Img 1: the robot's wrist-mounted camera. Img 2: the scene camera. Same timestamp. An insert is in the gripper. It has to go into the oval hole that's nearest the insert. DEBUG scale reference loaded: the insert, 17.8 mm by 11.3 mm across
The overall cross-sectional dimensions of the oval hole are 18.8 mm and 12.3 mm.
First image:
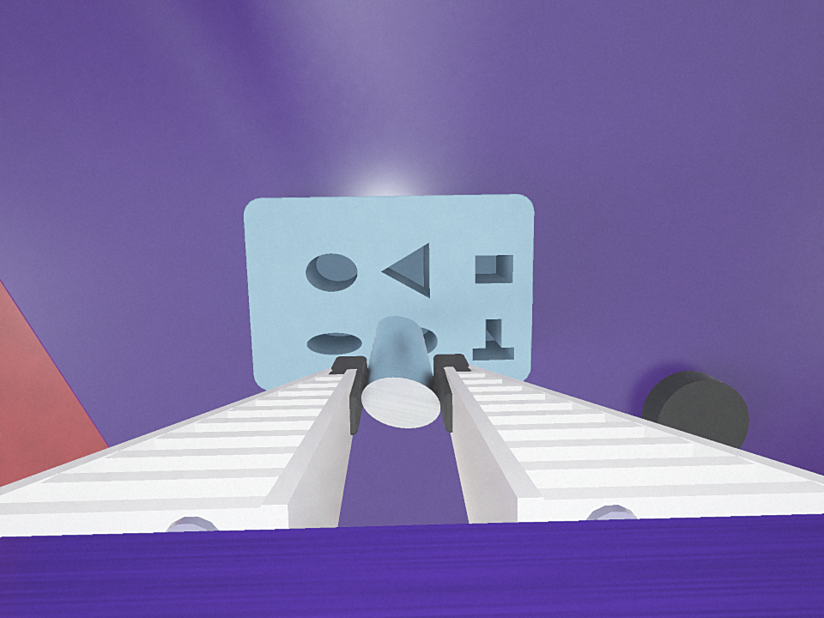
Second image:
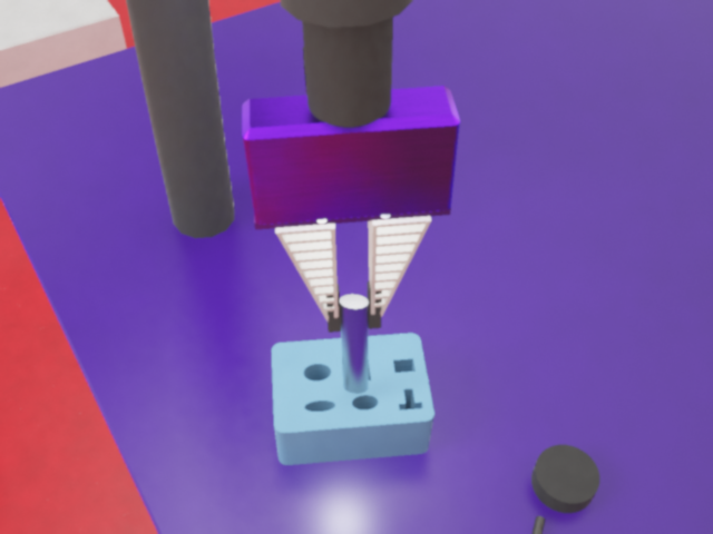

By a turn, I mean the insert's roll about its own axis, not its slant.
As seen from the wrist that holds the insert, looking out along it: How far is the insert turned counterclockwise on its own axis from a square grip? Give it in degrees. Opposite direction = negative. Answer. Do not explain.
-13.4
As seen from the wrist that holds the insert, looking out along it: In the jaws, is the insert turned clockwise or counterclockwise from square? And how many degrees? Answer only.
Clockwise, 13.4°
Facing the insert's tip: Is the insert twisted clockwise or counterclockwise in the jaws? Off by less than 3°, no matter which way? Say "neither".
Counterclockwise
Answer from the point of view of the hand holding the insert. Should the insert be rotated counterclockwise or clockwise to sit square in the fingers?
Counterclockwise
